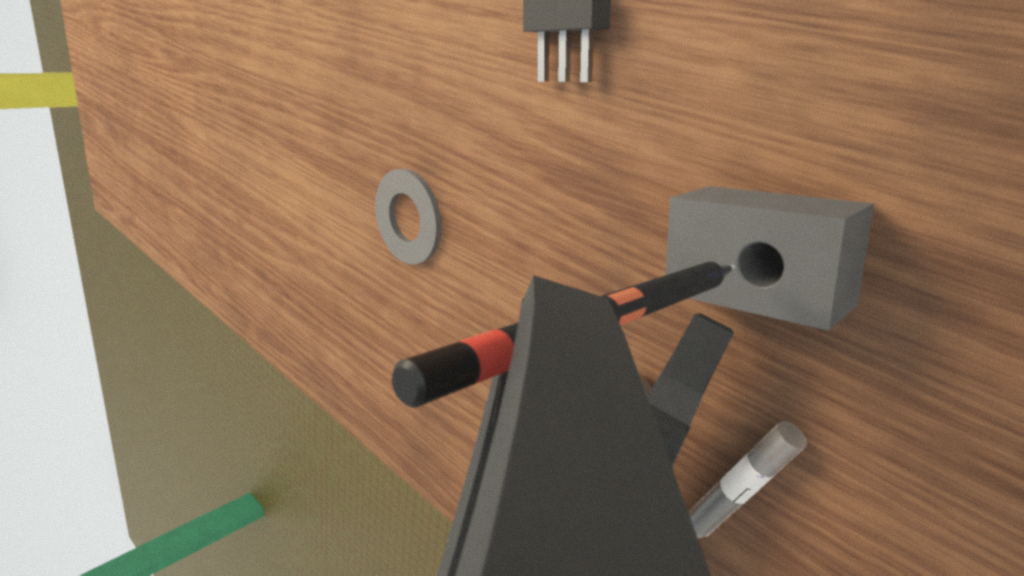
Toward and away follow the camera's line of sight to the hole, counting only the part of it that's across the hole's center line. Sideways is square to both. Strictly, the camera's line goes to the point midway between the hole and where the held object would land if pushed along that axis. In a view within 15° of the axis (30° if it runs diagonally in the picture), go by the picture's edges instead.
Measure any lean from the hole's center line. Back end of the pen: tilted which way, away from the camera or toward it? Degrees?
Toward the camera, 5°

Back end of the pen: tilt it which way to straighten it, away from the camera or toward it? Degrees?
Away from the camera, 5°

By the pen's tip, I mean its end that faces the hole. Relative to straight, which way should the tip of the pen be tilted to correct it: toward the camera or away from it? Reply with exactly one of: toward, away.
toward

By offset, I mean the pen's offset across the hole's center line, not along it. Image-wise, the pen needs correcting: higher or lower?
Lower

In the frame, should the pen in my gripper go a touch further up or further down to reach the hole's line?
down

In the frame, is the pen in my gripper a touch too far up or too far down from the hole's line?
up

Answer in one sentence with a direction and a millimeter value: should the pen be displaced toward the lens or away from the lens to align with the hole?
It should be displaced 2.6 mm toward the lens.

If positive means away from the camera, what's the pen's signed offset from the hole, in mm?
+2.6 mm

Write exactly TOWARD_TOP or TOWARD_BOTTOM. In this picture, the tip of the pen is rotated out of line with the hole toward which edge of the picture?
TOWARD_BOTTOM
